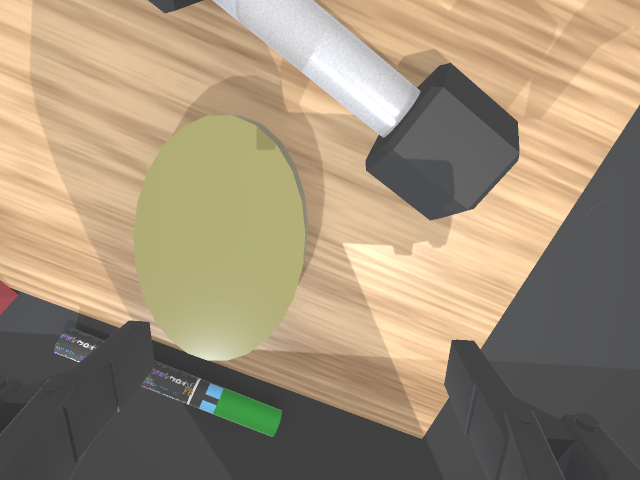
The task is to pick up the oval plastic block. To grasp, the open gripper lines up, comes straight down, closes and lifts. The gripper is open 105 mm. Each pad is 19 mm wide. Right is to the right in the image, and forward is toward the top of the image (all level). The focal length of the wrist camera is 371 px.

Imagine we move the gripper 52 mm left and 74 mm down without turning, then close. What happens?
It's held firmly, and lifts cleanly.
